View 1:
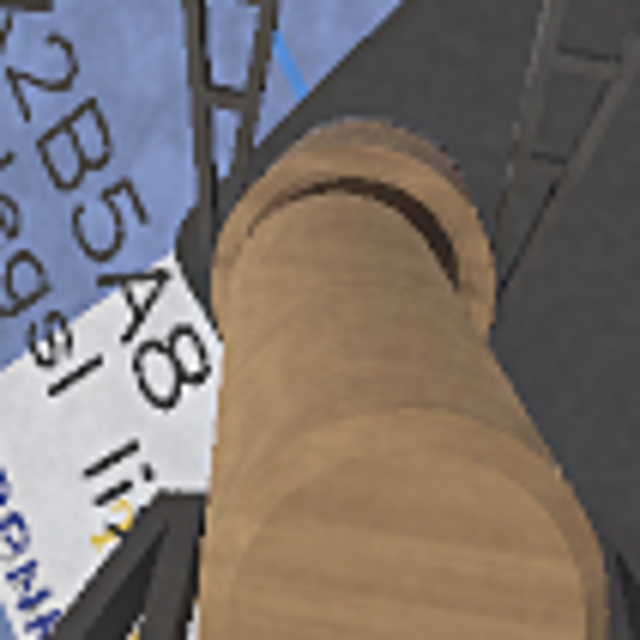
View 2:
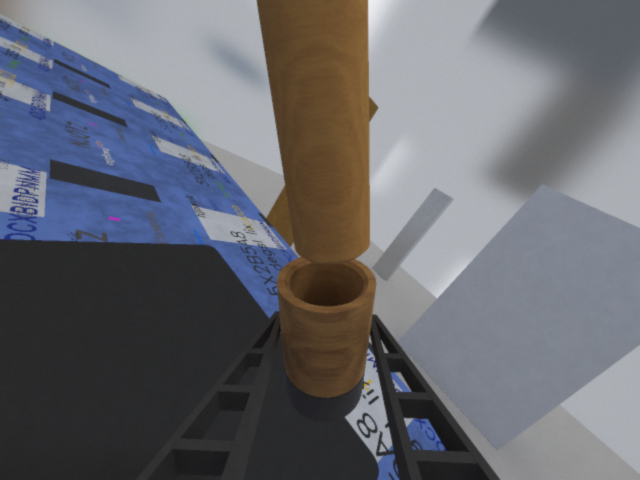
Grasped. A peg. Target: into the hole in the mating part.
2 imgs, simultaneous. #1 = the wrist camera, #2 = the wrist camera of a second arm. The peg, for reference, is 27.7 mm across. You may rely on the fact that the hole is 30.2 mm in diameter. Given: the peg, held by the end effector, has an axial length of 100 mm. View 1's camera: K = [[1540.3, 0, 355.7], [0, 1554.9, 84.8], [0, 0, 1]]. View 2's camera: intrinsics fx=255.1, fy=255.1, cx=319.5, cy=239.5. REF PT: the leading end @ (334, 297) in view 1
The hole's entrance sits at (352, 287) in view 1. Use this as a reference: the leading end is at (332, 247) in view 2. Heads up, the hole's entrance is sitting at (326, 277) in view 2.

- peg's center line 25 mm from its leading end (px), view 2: (327, 180)
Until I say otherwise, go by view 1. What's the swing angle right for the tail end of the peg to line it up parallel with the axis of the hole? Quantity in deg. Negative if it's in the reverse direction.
-5.5
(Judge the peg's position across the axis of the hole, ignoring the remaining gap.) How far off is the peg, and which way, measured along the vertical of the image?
1 mm toward the top
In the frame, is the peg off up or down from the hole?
up
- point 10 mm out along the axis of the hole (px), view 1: (349, 300)
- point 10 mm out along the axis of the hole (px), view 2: (326, 256)
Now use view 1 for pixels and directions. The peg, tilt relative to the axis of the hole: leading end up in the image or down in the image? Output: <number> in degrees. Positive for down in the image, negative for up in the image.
-2.1
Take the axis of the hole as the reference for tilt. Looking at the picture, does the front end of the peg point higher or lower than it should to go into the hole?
higher
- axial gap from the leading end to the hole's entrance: 14 mm
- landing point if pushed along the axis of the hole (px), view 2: (331, 279)
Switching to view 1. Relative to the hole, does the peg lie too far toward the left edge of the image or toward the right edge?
It lies too far toward the left edge.
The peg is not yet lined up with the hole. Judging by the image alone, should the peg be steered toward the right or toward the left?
Toward the right
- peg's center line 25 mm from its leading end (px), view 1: (345, 344)
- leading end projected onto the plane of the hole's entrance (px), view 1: (340, 278)
